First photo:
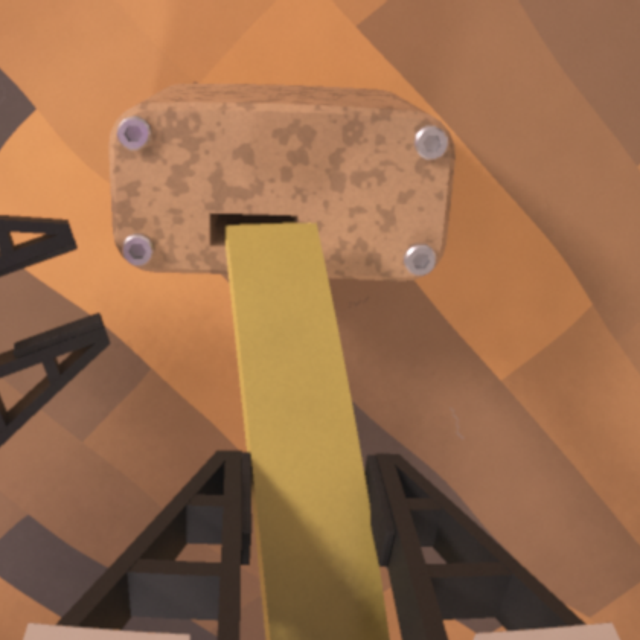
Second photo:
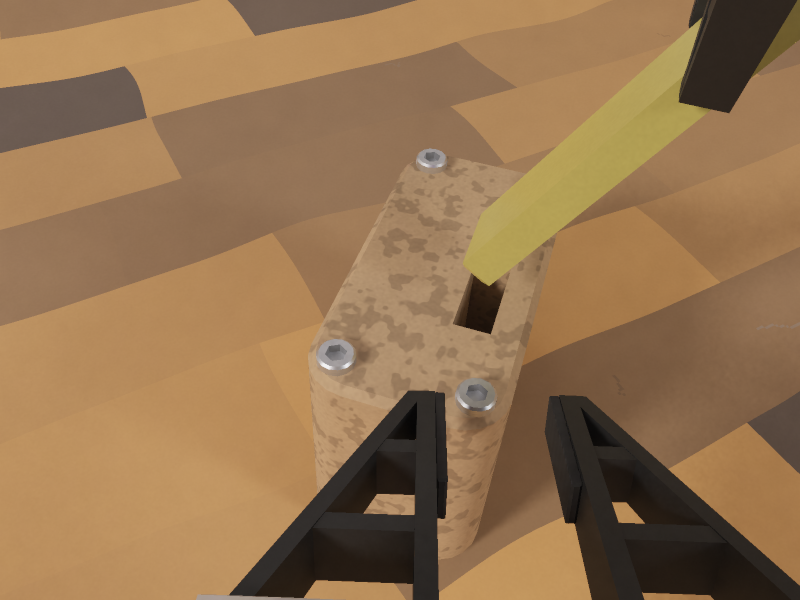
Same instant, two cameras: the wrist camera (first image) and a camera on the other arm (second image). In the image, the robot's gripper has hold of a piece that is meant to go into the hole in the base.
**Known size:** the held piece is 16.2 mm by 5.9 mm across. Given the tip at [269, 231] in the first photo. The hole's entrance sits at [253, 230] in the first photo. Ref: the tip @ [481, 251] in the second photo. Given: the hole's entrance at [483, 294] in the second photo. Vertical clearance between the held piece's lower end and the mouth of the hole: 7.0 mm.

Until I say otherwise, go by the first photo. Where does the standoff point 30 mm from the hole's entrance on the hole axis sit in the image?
[246, 285]
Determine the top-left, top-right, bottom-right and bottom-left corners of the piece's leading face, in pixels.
[231, 225], [310, 222], [307, 237], [230, 240]
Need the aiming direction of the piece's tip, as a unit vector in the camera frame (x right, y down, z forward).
[-0.08, -0.87, 0.49]
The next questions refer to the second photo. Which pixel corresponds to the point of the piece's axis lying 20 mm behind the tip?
[566, 179]
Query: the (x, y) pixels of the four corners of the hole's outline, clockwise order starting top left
[476, 258], [511, 267], [490, 334], [452, 324]
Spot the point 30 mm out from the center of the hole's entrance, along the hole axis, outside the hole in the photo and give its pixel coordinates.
[509, 155]
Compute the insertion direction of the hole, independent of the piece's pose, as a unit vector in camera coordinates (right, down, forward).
[-0.05, 0.68, 0.73]
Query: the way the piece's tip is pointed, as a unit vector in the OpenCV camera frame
[-0.60, 0.52, 0.61]
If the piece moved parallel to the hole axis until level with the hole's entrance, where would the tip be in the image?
[476, 279]
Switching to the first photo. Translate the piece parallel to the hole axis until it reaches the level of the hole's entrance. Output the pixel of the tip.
[270, 221]
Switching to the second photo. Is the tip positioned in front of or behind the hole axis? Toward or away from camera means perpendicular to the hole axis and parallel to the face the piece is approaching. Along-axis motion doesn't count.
behind
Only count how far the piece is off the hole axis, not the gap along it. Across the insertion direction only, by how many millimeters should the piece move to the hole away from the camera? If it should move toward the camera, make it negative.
-3 mm
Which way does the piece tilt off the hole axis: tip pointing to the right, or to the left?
left
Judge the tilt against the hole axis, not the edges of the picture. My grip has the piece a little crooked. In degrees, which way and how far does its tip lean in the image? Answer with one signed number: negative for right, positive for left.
33.8°
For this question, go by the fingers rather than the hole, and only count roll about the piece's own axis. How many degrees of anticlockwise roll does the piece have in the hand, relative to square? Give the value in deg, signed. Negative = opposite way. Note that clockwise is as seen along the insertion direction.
-1.4
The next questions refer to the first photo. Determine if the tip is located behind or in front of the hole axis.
in front
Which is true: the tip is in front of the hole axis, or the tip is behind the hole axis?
in front
